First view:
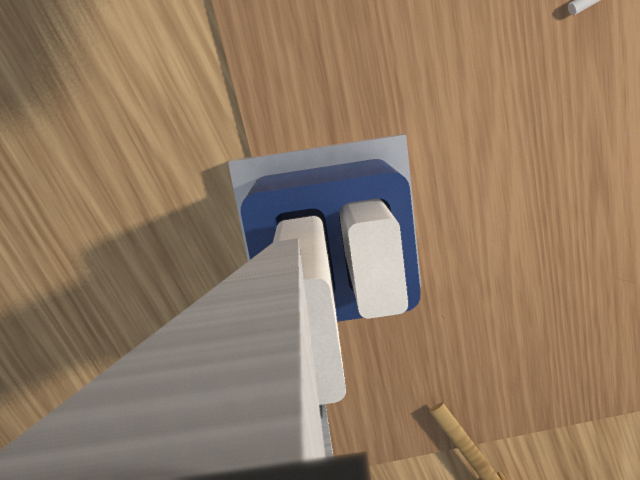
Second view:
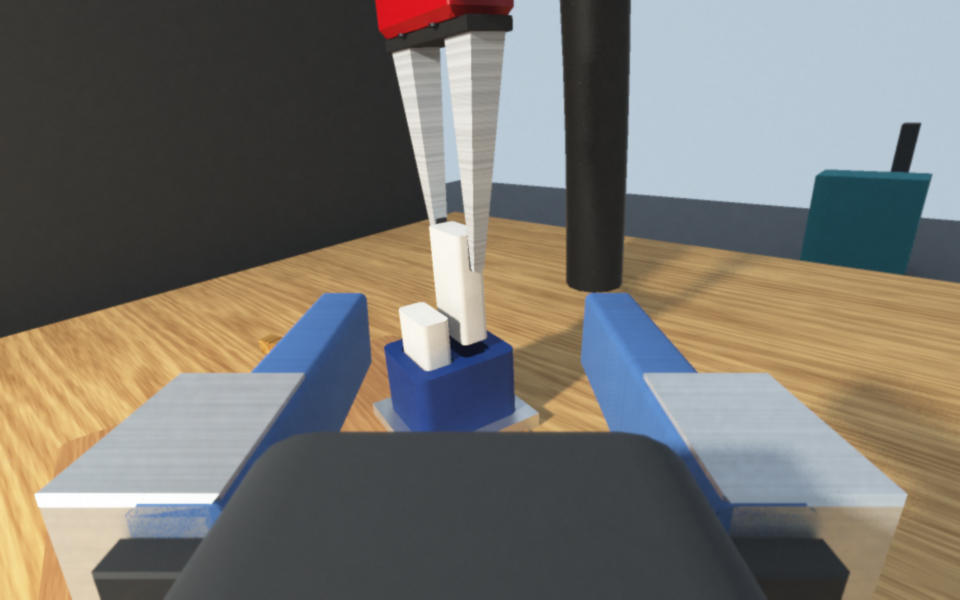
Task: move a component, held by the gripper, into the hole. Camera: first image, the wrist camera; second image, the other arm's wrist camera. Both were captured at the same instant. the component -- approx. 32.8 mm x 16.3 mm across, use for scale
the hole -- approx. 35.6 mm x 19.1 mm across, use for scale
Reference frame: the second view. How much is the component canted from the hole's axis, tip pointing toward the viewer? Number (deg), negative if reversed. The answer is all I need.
0

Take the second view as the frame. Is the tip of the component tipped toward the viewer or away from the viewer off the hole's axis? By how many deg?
0°

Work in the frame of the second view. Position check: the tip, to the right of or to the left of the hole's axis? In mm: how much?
0 mm

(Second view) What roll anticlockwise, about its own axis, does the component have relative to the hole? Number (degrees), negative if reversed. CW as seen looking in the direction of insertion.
0
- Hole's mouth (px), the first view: (305, 256)
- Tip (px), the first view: (305, 262)
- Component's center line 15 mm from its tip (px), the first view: (305, 276)
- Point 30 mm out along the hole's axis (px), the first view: (304, 285)
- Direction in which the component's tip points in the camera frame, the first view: [-0.02, -0.27, 0.96]
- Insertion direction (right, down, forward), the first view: [-0.02, -0.27, 0.96]
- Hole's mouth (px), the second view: (463, 342)
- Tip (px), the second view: (462, 331)
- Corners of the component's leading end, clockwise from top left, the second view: (437, 326), (460, 319), (489, 337), (464, 346)
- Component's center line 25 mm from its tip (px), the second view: (459, 292)
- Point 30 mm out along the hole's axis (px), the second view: (459, 296)
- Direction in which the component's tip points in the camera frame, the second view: [0.06, 0.93, 0.37]
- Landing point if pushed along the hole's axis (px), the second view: (463, 343)
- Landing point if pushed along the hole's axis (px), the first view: (305, 256)
